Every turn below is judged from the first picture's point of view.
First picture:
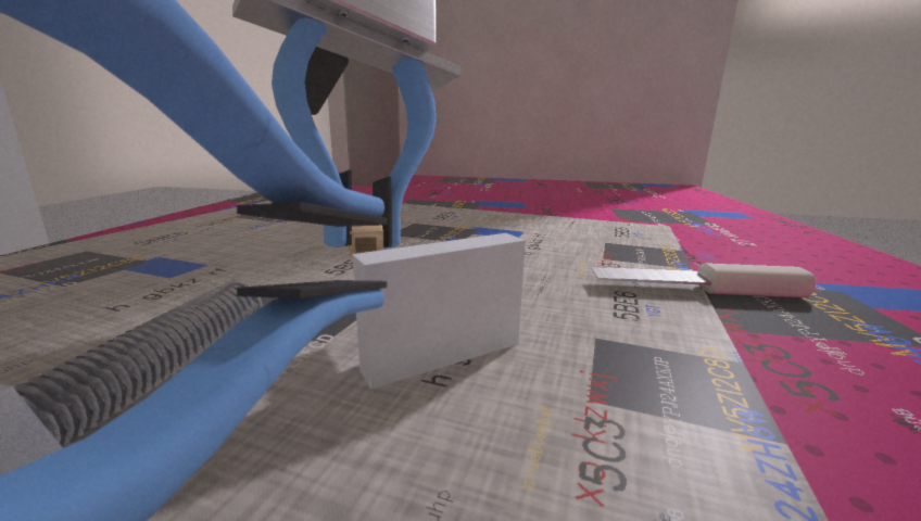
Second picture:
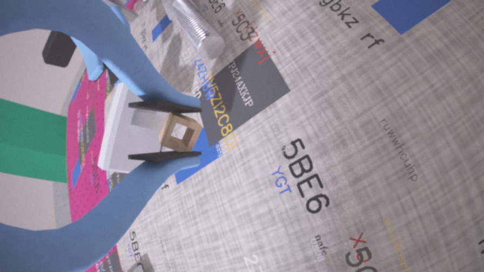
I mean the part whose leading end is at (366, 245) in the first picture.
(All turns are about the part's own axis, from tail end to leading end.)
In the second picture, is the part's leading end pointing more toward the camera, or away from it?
away

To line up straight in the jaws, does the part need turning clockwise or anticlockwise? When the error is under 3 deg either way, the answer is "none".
clockwise
